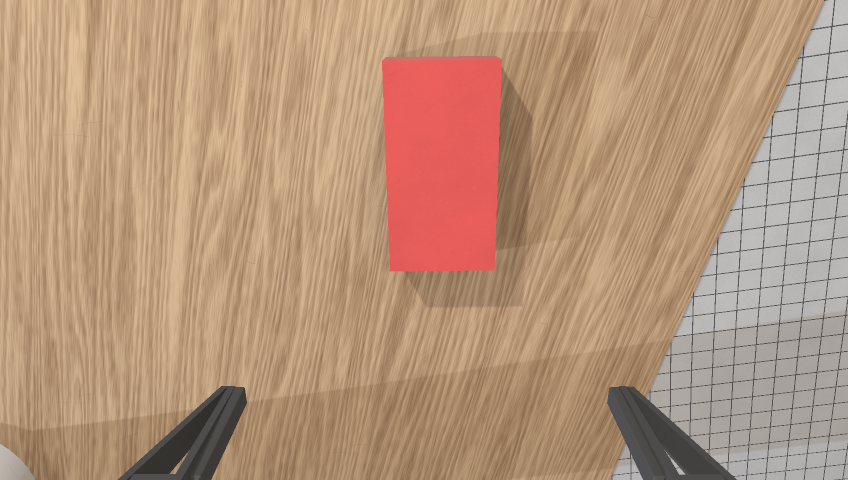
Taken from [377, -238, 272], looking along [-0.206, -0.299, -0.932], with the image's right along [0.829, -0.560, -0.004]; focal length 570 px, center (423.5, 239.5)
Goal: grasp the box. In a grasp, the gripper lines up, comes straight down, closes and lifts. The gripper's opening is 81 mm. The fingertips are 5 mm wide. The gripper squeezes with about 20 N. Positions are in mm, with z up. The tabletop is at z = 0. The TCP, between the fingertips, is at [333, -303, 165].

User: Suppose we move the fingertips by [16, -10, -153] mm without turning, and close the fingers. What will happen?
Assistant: It's held firmly, and lifts cleanly.

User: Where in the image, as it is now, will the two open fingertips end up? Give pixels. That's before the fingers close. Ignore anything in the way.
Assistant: [382, 194] and [552, 194]

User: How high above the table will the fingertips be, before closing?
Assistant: 11 mm

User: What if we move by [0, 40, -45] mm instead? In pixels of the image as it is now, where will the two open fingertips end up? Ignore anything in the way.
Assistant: [201, 195] and [492, 195]

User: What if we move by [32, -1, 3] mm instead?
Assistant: [363, 332] and [752, 332]

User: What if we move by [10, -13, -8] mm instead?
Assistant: [320, 390] and [656, 390]
